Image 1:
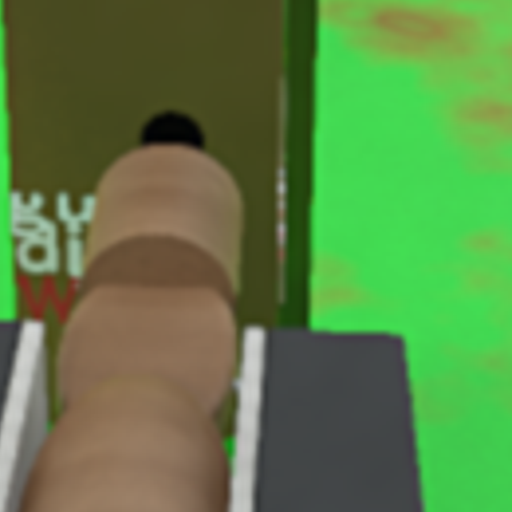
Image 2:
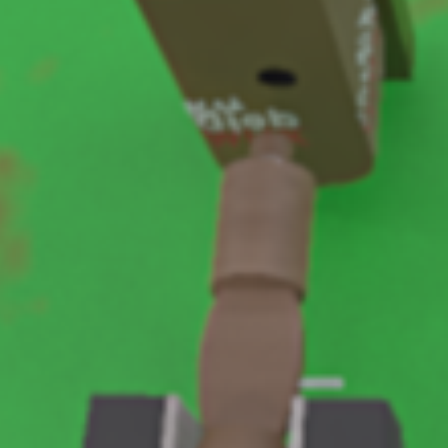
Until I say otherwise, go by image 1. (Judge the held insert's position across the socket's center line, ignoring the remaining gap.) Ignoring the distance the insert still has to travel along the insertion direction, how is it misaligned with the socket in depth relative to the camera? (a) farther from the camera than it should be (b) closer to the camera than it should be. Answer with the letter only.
b

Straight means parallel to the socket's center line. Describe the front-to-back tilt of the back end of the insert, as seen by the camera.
Leaning toward the camera

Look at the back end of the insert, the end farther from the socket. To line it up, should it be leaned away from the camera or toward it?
Away

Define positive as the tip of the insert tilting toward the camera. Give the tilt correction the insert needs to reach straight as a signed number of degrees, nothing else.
2.7
